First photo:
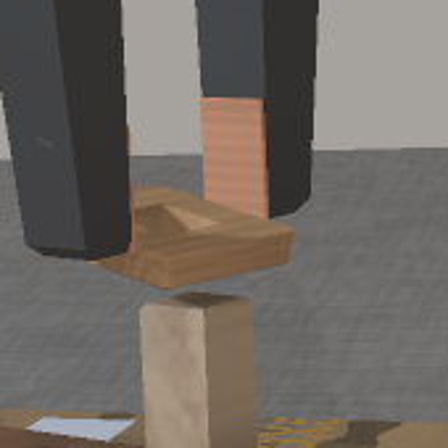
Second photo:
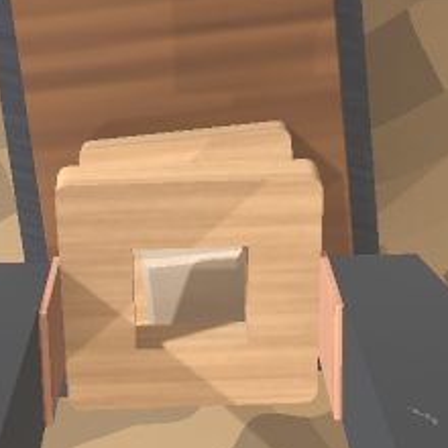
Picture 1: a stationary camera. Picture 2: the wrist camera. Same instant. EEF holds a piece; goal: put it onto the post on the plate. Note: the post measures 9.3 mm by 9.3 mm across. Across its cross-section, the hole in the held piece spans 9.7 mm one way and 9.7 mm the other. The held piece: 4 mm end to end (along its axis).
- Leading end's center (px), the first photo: (160, 252)
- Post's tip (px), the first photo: (195, 300)
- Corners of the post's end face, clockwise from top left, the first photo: (146, 303), (189, 291), (244, 296), (202, 309)
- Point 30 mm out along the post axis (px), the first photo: (184, 41)
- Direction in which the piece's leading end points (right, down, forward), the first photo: [-0.07, 0.94, 0.35]
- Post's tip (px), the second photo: (197, 304)
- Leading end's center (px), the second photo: (189, 275)
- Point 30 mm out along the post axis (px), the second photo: (202, 447)
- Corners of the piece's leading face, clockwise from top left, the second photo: (56, 165), (317, 157), (311, 377), (71, 385)
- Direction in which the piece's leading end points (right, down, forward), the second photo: [-0.03, -0.47, 0.88]
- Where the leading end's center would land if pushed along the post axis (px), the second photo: (189, 256)
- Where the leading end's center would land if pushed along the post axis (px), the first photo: (162, 297)
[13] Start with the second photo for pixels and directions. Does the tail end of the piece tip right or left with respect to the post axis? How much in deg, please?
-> Right, 1°
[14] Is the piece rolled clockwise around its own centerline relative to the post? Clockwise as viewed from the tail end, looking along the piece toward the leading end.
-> Yes
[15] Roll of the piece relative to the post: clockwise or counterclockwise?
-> Clockwise
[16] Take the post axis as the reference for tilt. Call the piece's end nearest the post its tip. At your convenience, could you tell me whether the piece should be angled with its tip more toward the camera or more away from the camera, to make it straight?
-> Away
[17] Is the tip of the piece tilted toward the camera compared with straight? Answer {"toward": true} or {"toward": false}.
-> {"toward": true}
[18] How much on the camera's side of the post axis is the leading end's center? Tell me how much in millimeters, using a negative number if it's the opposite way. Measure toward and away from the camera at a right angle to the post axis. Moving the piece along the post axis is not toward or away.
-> 4.7
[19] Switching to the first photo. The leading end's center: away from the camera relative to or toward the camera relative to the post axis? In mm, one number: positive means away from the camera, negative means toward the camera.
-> 2.7
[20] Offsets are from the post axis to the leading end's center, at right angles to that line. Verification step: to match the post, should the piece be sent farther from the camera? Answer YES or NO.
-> NO
